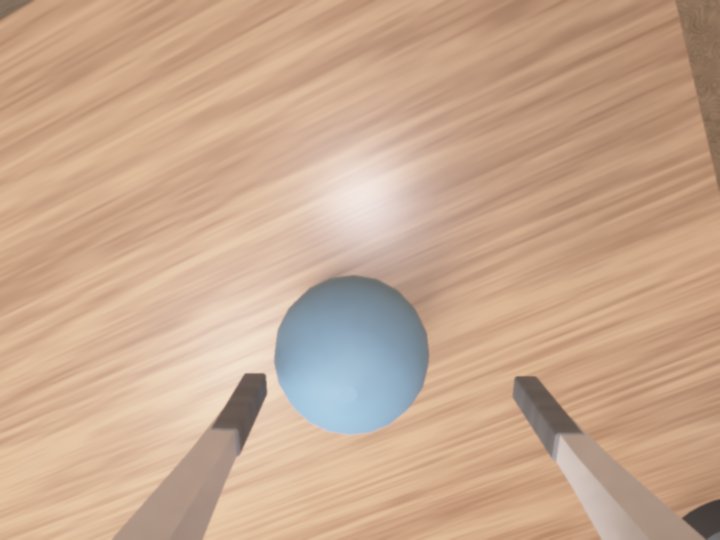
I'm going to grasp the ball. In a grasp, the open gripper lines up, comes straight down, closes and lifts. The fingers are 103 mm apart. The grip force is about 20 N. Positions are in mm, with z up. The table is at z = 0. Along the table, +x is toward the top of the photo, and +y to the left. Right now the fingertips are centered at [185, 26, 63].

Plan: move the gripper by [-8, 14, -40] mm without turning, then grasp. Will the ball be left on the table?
No
